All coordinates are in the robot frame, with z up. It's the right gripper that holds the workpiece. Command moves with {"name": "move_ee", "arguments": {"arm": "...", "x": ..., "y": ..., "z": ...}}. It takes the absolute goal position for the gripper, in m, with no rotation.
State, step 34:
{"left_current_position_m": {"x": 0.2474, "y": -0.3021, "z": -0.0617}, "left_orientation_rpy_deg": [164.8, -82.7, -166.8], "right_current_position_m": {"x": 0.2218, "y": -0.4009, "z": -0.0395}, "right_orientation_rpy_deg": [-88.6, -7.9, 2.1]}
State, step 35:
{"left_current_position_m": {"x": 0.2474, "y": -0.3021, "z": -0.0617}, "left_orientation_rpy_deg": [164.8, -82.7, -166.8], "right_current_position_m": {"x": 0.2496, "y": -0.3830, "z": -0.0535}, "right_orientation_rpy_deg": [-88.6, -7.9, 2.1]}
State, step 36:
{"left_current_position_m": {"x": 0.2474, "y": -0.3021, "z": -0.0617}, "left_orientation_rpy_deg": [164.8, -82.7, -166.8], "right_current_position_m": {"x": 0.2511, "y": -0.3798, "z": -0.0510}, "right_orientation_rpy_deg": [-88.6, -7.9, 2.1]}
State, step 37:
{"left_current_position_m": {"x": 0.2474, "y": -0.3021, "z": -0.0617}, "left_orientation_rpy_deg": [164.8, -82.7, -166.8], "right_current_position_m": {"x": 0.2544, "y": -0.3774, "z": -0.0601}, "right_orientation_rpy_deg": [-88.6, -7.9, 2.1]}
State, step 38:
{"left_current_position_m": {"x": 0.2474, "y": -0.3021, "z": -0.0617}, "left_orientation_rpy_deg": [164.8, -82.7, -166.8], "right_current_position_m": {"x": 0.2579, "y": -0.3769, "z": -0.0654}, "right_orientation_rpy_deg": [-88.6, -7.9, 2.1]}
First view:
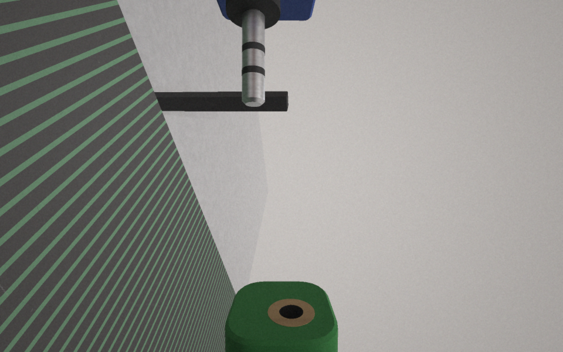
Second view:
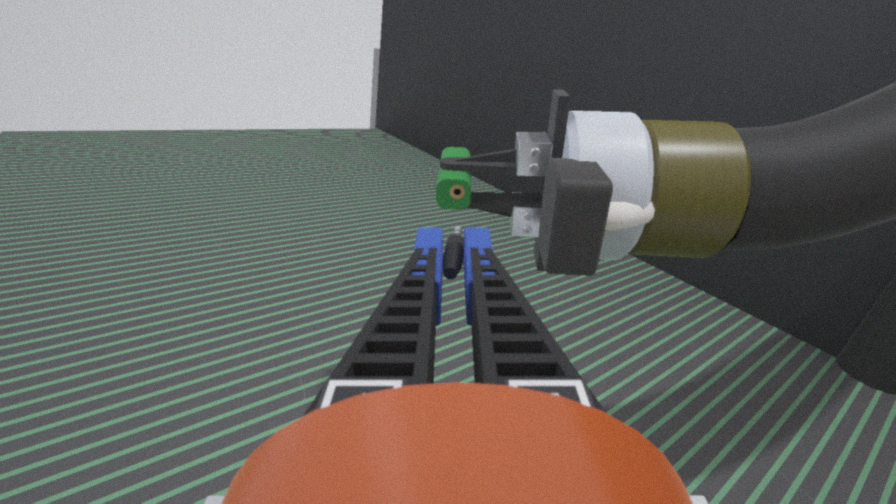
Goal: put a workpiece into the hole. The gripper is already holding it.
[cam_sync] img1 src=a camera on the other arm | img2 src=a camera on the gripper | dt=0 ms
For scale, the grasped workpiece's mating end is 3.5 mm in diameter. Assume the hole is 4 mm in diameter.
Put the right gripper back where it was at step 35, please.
{"name": "move_ee", "arguments": {"arm": "right", "x": 0.2496, "y": -0.3830, "z": -0.0535}}
